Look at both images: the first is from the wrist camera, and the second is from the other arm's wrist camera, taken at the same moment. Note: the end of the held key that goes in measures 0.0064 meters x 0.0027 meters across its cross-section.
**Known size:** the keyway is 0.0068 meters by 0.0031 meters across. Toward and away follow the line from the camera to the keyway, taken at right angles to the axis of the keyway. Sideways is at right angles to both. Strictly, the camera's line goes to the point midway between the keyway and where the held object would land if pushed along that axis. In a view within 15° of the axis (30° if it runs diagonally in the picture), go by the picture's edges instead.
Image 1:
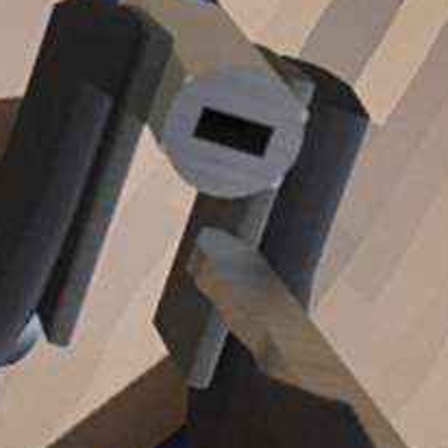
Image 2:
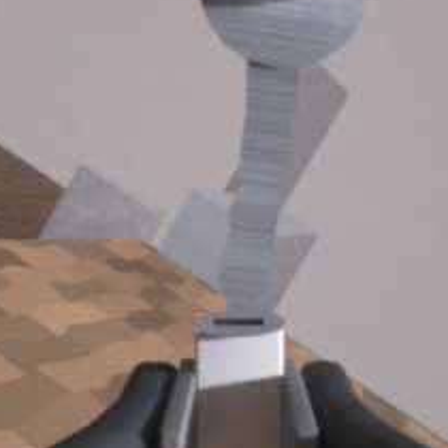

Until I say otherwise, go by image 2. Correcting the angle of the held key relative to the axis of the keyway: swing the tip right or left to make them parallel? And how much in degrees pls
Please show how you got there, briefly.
Tip at (237, 307)
30 mm back along its center line: (272, 61)
If it were straight, that would be at (237, 59)
The difference has a component of 35.5 px right
At about 8.5 px/mm, that's 35.5 / 8.5 = 4.2 mm
Its tail end leans asin(4.2 / 30) = 8° that way, so its tip points left
Answer: right, 8°
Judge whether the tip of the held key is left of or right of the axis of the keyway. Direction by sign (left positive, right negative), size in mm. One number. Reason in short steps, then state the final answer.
Tip at (237, 307), keyway at (238, 322)
Gap along the axis ≈ 4.7 mm
Pushed straight in, it lands at (237, 344)
Its miss has a component of 1.5 px left
Scale that way ≈ 7.79 px/mm
Offset = 1.5 / 7.79 = 0.2 mm
Answer: 0.2
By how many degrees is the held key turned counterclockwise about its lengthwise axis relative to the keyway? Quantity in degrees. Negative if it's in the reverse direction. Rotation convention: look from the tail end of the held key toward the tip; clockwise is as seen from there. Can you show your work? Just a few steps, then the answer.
Across its tip, its midline runs from (229, 306) to (244, 308)
Matched to the keyway, that would run from (229, 305) to (244, 308)
So it's rolled about 1° counterclockwise
Answer: 1
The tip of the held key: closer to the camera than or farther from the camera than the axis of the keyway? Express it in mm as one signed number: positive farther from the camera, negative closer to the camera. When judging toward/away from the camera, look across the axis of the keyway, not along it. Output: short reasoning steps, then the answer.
Image 2: tip at (237, 307), keyway at (238, 322)
Image 1: tip at (208, 242), keyway at (233, 131)
Let g be the gap along the axis, d the offset away from image 2's camera, and s the offset to the right in image 2
s ≈ -0.2 mm
In image 2 it looks 1.8 mm out along the axis: 0.95 g + 0.3 d = 1.8
In image 1 it looks -6.9 mm across the axis (right is positive): 0.78 d + 0.63 s = -6.9
Solving: g = 4.6 mm, d = -8.7 mm
Answer: -8.7
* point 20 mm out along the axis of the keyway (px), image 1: (298, 234)
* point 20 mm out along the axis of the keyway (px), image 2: (238, 173)
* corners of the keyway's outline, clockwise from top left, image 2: (213, 318), (263, 318), (264, 325), (212, 326)
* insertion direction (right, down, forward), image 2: [0.00, 0.99, 0.12]
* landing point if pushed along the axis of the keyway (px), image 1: (196, 218)
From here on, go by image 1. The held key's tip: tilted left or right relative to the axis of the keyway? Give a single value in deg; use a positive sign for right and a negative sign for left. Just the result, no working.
-5
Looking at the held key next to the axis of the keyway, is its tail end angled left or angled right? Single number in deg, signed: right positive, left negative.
5
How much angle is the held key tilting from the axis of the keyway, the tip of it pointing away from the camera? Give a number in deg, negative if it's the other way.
-6
